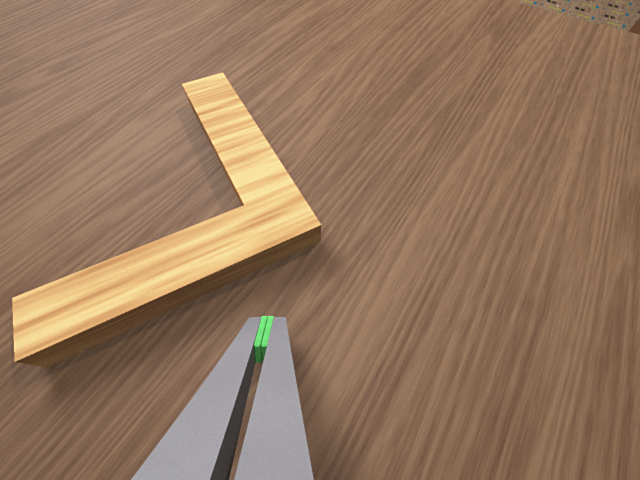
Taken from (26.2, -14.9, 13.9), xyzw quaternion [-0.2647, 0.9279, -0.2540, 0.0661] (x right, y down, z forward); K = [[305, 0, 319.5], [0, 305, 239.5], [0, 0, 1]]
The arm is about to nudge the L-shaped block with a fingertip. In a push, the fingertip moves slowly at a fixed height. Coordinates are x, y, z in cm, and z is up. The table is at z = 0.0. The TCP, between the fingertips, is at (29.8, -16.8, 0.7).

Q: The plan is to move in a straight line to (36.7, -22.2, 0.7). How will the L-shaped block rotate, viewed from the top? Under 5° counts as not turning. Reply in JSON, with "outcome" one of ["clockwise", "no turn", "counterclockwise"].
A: {"outcome": "counterclockwise"}

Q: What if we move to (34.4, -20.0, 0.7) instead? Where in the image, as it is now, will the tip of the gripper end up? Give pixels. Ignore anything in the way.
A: (233, 223)
